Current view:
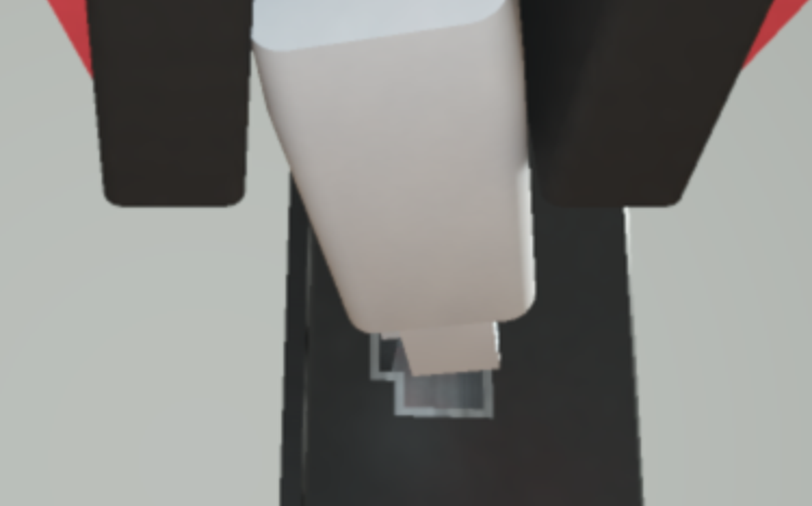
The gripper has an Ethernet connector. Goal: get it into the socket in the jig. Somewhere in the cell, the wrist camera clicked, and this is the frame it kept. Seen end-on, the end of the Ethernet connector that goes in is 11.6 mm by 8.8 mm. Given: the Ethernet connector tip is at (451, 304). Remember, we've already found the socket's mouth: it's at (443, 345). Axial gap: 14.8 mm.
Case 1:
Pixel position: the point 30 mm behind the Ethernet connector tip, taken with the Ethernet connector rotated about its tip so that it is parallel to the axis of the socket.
(517, 87)
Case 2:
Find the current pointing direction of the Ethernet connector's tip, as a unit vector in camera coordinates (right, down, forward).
[0.25, 0.27, 0.93]
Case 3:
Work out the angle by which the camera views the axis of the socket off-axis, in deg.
24 degrees
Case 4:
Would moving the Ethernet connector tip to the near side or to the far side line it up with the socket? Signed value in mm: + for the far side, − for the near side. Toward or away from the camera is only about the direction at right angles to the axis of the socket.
2.9
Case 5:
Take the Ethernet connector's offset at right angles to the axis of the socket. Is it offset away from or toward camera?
Toward
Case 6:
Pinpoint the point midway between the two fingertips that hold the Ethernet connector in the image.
(381, 83)
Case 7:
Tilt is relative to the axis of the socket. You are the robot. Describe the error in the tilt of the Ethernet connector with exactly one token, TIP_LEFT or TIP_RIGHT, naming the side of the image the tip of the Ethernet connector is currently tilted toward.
TIP_RIGHT
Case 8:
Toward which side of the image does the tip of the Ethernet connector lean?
Right
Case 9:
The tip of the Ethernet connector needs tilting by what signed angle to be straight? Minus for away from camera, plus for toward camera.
+5°
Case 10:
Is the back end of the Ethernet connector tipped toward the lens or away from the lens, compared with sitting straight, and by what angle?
Toward the lens, 5°
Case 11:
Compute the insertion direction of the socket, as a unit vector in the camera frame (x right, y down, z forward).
[0.05, 0.31, 0.95]
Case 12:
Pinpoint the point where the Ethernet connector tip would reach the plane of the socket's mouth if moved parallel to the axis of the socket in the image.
(430, 373)
